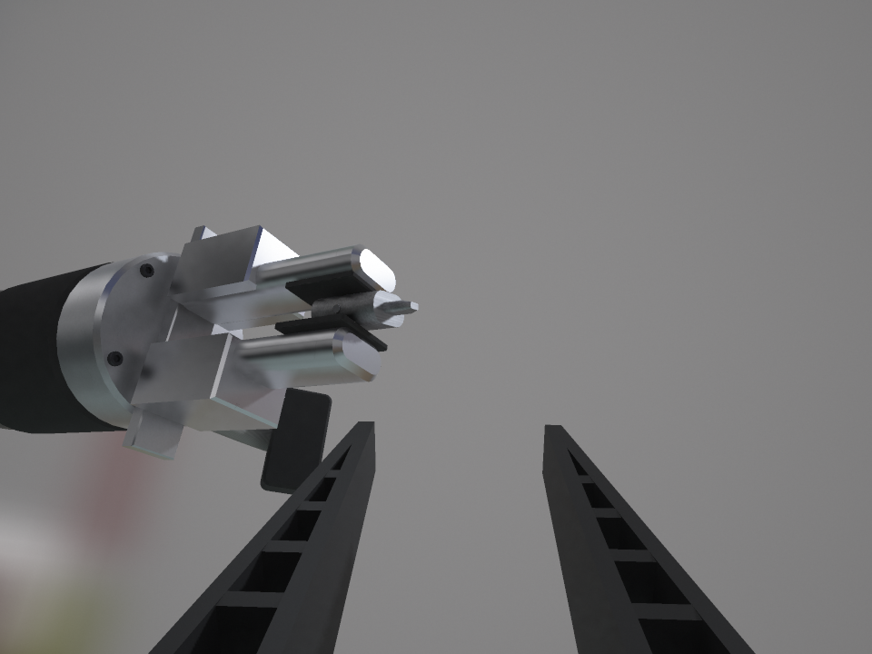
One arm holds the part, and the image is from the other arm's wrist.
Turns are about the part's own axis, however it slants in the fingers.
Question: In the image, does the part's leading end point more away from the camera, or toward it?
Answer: toward

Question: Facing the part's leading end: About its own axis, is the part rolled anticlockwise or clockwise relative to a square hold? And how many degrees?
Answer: 17° anticlockwise

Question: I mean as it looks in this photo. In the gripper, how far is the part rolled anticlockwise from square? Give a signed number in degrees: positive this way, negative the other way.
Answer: 17

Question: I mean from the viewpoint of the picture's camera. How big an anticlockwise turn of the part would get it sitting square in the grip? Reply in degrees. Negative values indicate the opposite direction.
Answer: -17
